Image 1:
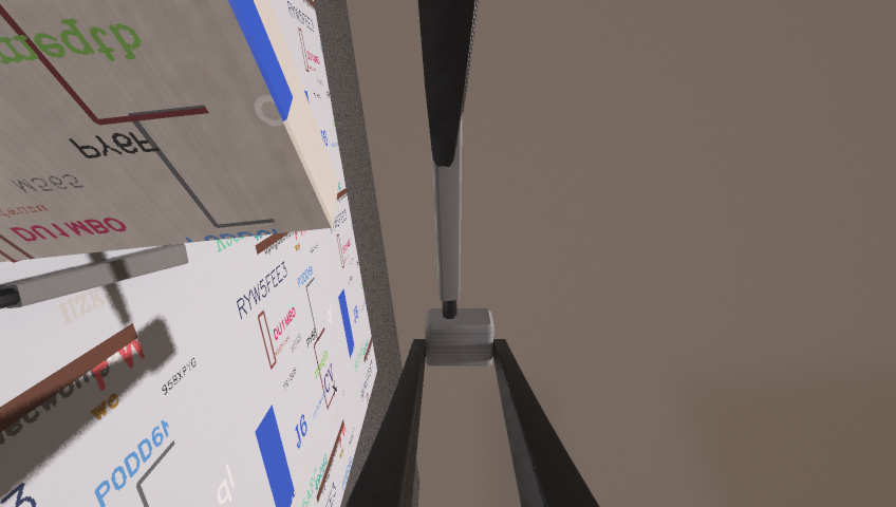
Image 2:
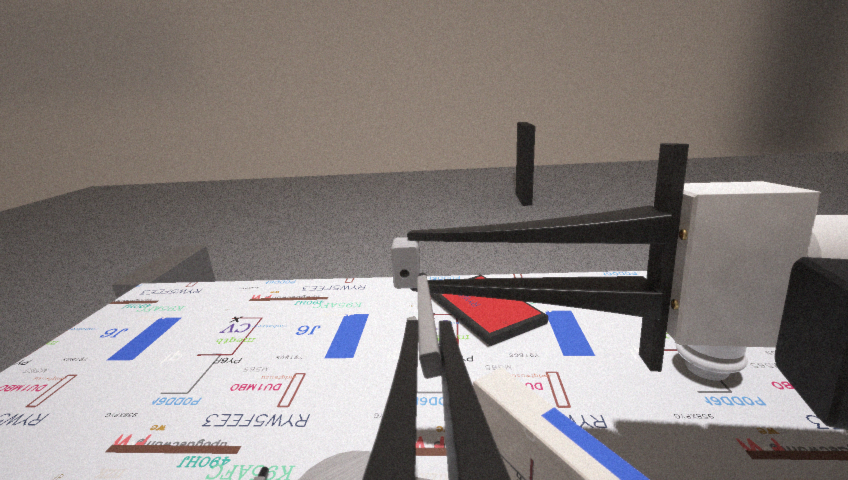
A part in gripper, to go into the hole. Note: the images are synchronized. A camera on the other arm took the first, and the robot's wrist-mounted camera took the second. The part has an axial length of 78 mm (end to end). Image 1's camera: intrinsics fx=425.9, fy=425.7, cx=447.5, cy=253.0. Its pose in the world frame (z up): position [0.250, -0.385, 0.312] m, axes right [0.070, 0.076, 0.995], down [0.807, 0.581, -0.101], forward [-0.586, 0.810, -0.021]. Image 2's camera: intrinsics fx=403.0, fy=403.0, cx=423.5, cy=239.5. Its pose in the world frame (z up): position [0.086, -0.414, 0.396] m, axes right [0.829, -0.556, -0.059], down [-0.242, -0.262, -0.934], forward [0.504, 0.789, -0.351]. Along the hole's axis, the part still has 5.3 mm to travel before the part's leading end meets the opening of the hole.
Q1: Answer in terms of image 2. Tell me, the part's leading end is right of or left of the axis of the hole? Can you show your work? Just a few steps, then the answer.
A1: Tip at (422, 276), hole at (404, 274)
Gap along the axis ≈ 5.3 mm
Pushed straight in, it lands at (422, 273)
Its miss has a component of 17.5 px right
Scale that way ≈ 1.94 px/mm
Offset = 17.5 / 1.94 = 9.0 mm
Answer: Right
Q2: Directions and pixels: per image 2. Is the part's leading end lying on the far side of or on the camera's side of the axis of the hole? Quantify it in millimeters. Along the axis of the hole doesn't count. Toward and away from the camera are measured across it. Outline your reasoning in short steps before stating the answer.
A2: Image 2: tip at (422, 276), hole at (404, 274)
Image 1: tip at (449, 314), hole at (449, 315)
Let g be the gap along the axis, d the offset away from image 2's camera, and s the offset to the right in image 2
s ≈ 9.0 mm
In image 2 it looks 0.3 mm out along the axis: 0.34 g + 0.94 d - 0.06 s = 0.3
In image 1 it looks 0.1 mm out along the axis: 0.87 g + 0.05 d - 0.49 s = 0.1
Solving: g = 5.2 mm, d = -1.0 mm
Answer: Camera's side, 1.0 mm
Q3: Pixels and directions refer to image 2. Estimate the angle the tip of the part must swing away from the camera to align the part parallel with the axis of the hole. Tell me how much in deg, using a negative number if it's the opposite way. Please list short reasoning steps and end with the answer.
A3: Tip at (422, 276)
50 mm back along its center line: (427, 323)
If it were straight, that would be at (422, 321)
The difference has a component of 1.7 px away from the camera
At about 2.39 px/mm, that's 1.7 / 2.39 = 0.7 mm
Its back end leans asin(0.7 / 50) = 1° that way, so its tip points towards the camera
Answer: 1
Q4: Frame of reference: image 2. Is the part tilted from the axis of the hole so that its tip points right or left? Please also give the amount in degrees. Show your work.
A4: Tip at (422, 276)
50 mm back along its center line: (427, 323)
If it were straight, that would be at (422, 321)
The difference has a component of 4.8 px right
At about 2.61 px/mm, that's 4.8 / 2.61 = 1.8 mm
Its back end leans asin(1.8 / 50) = 2° that way, so its tip points left
Answer: Left, 2°
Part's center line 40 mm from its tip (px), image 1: (447, 198)
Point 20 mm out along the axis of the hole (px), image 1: (449, 263)
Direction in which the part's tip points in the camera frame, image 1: [0.02, 0.92, 0.39]
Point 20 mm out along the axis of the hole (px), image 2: (402, 288)
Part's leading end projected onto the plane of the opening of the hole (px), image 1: (449, 328)
